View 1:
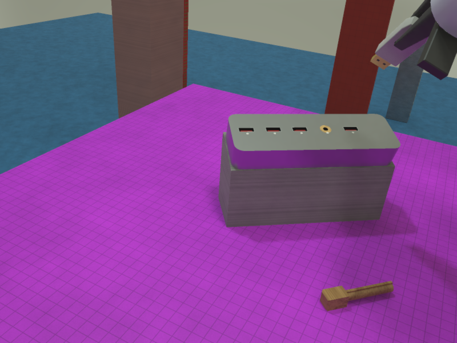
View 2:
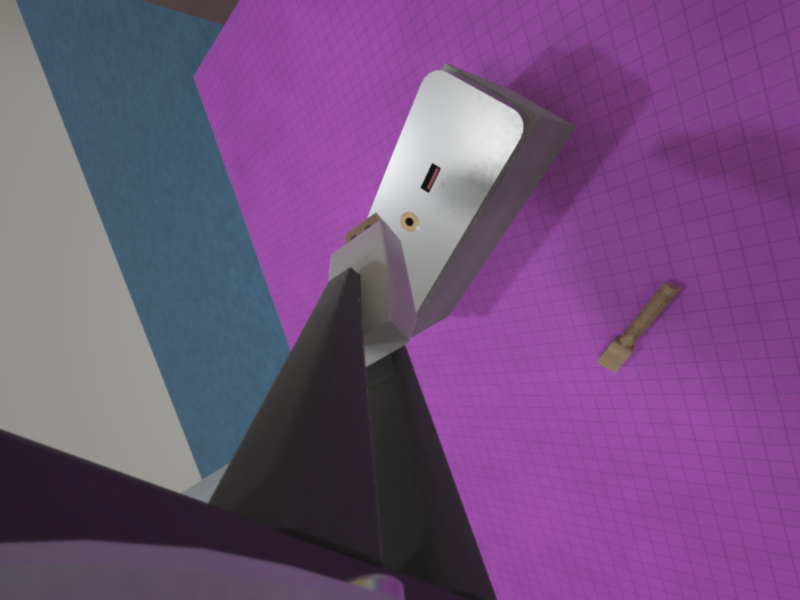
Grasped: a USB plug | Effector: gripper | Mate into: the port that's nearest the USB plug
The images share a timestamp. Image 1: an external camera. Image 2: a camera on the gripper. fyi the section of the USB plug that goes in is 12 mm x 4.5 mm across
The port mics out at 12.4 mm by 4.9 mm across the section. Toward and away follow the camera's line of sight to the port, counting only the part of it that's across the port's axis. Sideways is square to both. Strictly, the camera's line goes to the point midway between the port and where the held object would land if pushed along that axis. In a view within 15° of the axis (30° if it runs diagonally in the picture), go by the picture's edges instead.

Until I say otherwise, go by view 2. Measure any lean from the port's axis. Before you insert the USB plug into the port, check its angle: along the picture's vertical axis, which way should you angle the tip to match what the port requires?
Down
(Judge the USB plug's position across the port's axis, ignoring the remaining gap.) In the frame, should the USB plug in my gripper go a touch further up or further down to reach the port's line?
up
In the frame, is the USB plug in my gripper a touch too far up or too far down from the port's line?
down
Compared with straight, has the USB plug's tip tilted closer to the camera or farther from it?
Farther from the camera.
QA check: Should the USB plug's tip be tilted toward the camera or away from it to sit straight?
The tip should be tilted 20° toward the camera.
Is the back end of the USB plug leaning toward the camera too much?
Yes
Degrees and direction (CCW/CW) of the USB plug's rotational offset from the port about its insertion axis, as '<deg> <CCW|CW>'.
31 CW
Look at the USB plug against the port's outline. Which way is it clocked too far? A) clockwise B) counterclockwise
A
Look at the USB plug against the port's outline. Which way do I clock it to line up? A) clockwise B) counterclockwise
B
